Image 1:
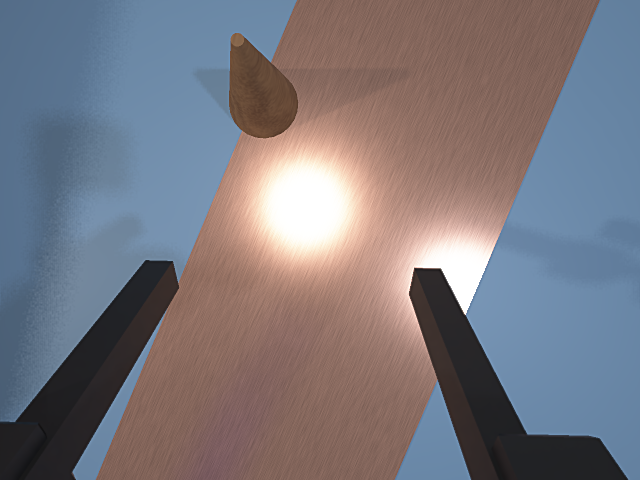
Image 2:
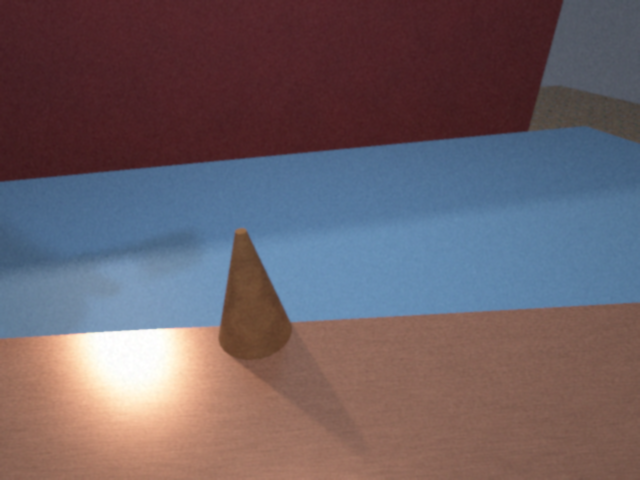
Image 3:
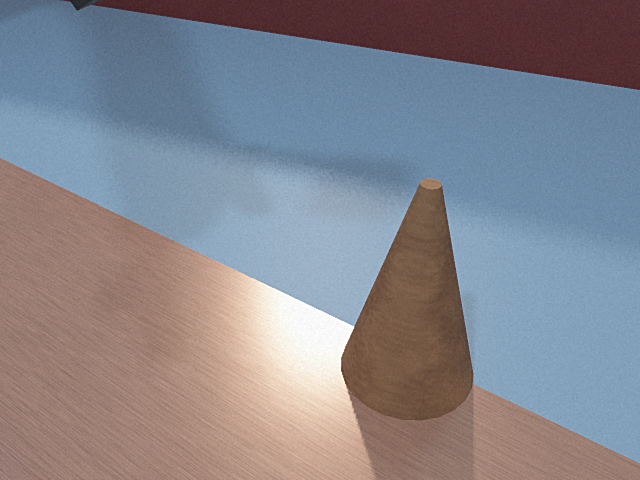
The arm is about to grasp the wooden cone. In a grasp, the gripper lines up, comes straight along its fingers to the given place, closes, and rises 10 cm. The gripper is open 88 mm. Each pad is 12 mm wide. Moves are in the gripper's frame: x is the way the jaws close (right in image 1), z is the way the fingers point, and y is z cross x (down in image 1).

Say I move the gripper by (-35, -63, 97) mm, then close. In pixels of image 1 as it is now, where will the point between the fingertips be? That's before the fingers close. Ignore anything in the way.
(239, 67)

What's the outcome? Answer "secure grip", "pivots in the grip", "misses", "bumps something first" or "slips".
slips
